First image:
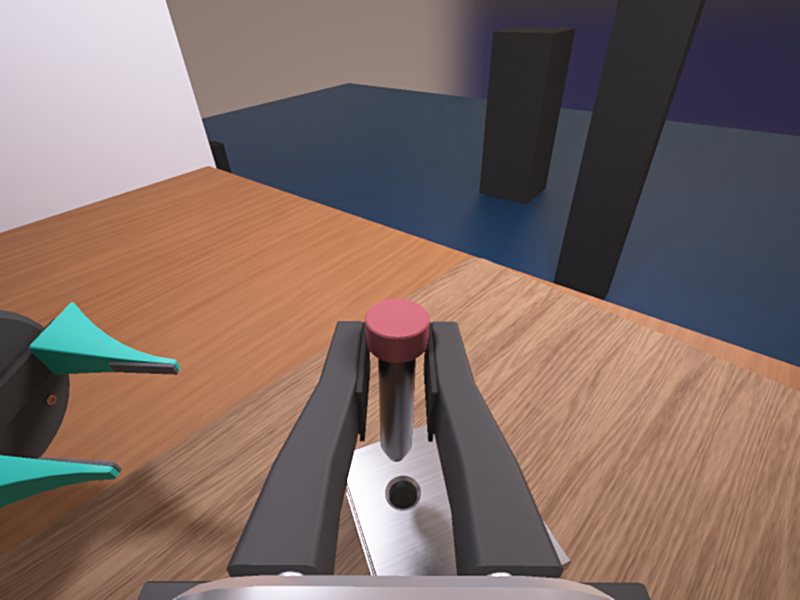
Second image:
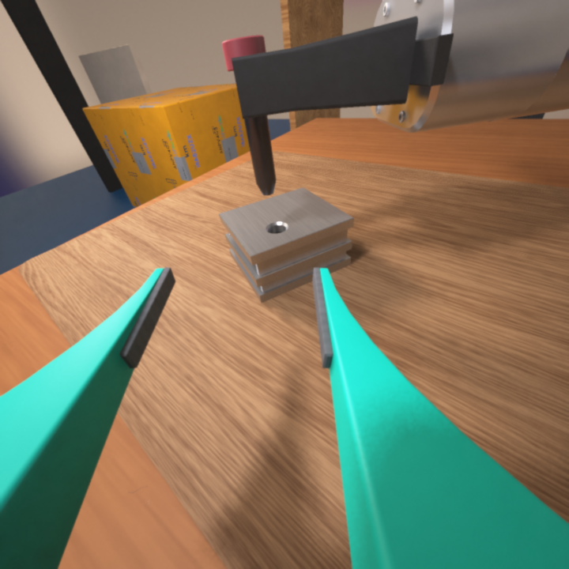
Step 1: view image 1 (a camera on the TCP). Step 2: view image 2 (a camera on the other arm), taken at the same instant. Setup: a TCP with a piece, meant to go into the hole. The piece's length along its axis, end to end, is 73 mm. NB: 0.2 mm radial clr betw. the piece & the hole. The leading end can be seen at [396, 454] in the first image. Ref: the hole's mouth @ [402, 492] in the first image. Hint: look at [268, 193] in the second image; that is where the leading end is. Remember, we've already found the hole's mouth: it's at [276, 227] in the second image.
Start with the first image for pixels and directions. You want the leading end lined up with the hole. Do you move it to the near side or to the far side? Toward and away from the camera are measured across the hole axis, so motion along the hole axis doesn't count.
near side
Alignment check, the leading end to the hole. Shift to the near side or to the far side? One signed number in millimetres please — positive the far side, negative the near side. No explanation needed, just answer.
-2.6
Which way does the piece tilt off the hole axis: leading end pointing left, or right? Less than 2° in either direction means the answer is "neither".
left
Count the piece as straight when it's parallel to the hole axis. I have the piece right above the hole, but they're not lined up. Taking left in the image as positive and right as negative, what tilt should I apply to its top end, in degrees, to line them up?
3°
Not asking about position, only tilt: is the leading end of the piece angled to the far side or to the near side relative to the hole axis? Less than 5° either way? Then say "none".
none
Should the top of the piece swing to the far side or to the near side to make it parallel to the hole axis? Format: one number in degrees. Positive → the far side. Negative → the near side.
-1
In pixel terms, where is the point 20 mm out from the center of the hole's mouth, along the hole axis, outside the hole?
[401, 467]
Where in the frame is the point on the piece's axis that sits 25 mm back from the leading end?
[396, 415]
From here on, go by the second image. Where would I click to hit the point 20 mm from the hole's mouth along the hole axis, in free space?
[273, 200]
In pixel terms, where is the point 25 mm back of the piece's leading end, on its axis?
[261, 151]
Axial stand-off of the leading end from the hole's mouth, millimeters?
26.3 mm
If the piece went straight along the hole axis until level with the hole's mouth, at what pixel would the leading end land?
[273, 229]
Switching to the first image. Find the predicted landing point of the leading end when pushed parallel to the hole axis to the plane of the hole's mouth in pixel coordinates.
[398, 487]
